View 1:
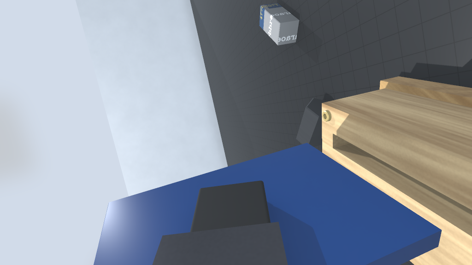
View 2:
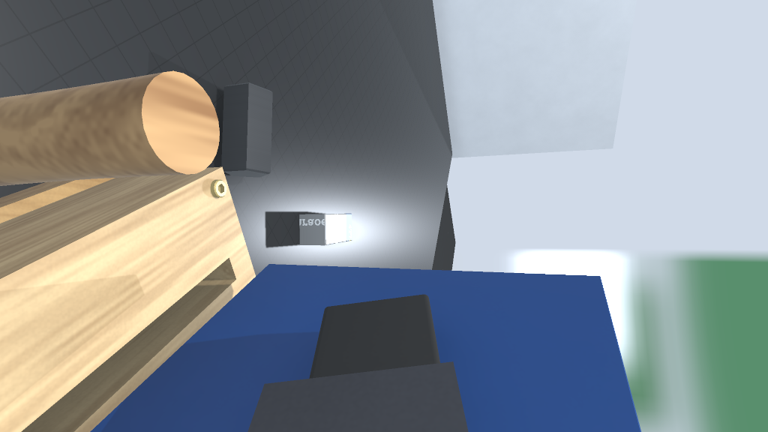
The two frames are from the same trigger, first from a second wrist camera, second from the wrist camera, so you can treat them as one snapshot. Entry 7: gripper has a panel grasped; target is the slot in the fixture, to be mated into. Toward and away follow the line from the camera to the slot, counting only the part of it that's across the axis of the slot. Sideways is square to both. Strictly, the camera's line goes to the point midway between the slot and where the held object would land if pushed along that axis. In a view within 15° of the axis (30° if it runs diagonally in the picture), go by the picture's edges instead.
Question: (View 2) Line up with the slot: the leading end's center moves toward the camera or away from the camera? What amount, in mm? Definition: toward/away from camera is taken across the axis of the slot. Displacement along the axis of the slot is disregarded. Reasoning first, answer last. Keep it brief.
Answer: View 2: leading end at [201, 340], slot at [157, 335]
View 1: leading end at [354, 179], slot at [384, 171]
Let g be the gap along the axis, d the offset away from view 2's camera, and s the offset downward in view 2
s ≈ 0.1 mm
In view 2 it looks 10.1 mm out along the axis: 0.71 g + 0.71 d = 10.1
In view 1 it looks -0.5 mm across the axis (down is positive): -1.0 d - 0.08 s = -0.5
Solving: g = 13.7 mm, d = 0.5 mm
Final answer: toward, 0.5 mm
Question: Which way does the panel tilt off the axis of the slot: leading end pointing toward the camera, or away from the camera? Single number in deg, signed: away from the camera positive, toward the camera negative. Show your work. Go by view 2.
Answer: Leading end at [201, 340]
50 mm back along its center line: [386, 362]
If it were straight, that would be at [389, 358]
The difference has a component of 2.4 px toward the camera
At about 1.33 px/mm, that's 2.4 / 1.33 = 1.8 mm
Its rear end leans asin(1.8 / 50) = 2° that way, so its leading end points away from the camera
Final answer: 2
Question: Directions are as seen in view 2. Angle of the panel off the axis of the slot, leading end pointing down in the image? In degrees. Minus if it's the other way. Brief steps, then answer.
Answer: Leading end at [201, 340]
50 mm back along its center line: [386, 362]
If it were straight, that would be at [389, 358]
The difference has a component of 4.8 px down in the image
At about 4.94 px/mm, that's 4.8 / 4.94 = 1.0 mm
Its rear end leans asin(1.0 / 50) = 1° that way, so its leading end points up in the image
Final answer: -1
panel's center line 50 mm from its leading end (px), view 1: [234, 222]
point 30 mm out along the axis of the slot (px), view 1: [318, 192]
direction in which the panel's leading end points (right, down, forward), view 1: [0.94, -0.25, 0.23]
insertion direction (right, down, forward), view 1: [0.95, -0.23, 0.20]
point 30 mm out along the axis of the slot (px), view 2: [254, 345]
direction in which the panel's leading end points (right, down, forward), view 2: [-0.94, 0.01, 0.34]
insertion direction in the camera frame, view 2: [-0.95, 0.02, 0.31]
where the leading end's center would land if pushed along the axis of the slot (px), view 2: [158, 336]
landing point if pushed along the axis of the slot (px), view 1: [384, 170]
